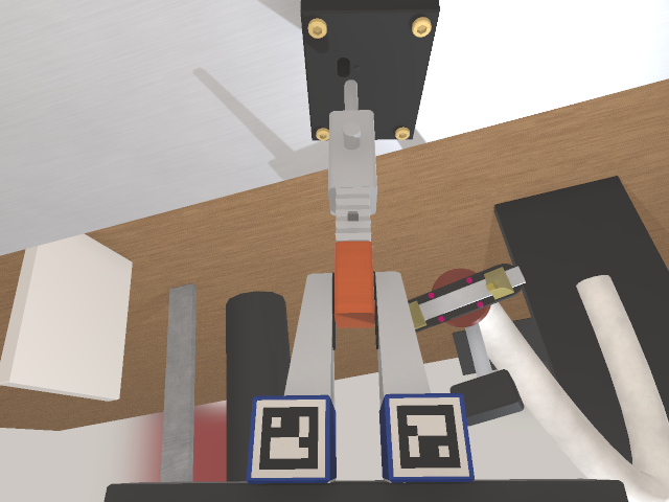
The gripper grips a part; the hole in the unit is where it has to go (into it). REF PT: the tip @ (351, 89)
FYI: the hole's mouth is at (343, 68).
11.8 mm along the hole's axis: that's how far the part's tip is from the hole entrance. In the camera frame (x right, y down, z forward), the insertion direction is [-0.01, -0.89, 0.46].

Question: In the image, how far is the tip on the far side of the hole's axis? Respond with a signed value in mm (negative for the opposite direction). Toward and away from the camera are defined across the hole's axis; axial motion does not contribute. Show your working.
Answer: Tip at (351, 89), hole at (343, 68)
Gap along the axis ≈ 11.8 mm
Pushed straight in, it lands at (350, 66)
Its miss has a component of 1.2 px closer to the camera
Scale that way ≈ 2.2 px/mm
Offset = 1.2 / 2.2 = 0.5 mm
=> -0.5
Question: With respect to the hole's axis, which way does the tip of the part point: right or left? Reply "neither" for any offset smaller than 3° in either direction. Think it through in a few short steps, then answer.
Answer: Tip at (351, 89)
50 mm back along its center line: (352, 204)
If it were straight, that would be at (354, 203)
The difference has a component of 1.4 px left
At about 3.2 px/mm, that's 1.4 / 3.2 = 0.4 mm
Its back end leans asin(0.4 / 50) = 0° that way
=> neither
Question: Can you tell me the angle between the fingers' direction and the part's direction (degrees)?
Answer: 1
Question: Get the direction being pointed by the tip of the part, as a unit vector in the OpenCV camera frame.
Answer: [0.00, -0.89, 0.46]
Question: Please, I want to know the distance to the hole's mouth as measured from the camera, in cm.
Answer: 17.7 cm
